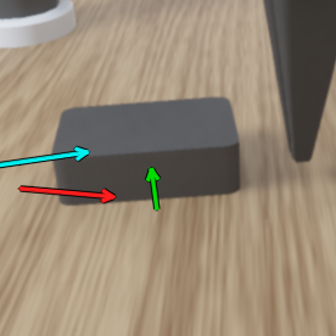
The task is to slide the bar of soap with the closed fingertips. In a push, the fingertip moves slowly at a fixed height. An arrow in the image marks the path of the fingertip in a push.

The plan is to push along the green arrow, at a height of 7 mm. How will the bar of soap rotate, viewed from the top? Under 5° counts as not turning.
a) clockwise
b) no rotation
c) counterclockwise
b
